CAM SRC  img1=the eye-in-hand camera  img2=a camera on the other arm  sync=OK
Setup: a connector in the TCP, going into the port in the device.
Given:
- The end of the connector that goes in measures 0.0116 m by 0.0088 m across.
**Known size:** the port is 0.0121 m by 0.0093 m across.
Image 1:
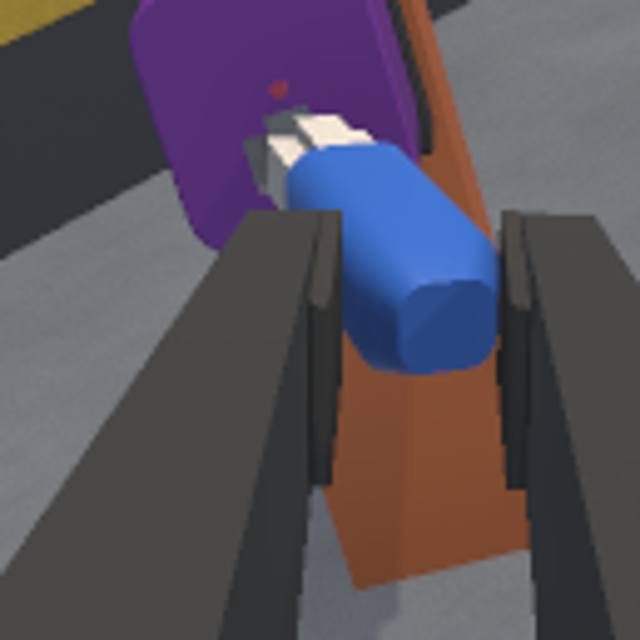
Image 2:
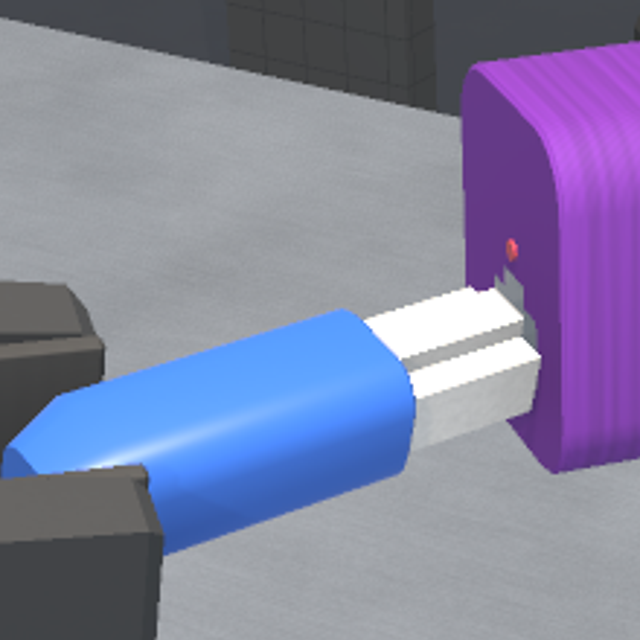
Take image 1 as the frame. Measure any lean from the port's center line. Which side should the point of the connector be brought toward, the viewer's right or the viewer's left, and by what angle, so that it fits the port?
The viewer's right, 16°
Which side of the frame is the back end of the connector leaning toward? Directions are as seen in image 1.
Right
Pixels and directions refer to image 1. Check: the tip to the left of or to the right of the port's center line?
Right
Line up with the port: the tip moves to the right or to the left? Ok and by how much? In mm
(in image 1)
Left, 2 mm
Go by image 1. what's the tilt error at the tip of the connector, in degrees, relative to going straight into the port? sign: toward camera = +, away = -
-7°
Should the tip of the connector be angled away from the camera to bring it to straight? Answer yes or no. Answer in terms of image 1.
no
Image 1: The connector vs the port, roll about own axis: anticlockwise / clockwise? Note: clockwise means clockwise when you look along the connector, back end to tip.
Clockwise
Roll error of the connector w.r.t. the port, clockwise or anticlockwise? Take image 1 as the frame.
Clockwise
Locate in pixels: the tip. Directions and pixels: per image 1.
[315, 160]
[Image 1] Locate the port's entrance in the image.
[299, 154]
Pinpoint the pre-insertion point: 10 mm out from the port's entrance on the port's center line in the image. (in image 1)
[294, 188]
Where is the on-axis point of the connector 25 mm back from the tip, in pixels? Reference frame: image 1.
[372, 232]
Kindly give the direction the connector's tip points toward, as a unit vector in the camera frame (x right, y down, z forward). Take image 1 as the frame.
[-0.29, -0.18, 0.94]
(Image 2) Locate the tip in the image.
[502, 347]
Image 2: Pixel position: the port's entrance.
[515, 331]
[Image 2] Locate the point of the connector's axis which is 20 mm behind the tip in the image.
[326, 405]
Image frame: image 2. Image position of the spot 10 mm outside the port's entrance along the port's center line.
[415, 347]
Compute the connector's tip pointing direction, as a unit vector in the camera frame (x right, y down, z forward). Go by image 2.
[0.77, -0.28, 0.58]
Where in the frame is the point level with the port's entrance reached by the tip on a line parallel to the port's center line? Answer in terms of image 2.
[522, 344]
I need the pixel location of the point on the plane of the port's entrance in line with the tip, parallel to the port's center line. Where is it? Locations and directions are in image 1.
[316, 153]
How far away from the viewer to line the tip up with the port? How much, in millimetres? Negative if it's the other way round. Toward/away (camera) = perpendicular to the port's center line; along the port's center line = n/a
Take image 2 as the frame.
2
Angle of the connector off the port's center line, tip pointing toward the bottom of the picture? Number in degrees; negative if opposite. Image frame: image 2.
-7
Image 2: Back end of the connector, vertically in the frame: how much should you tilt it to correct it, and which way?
7°, up
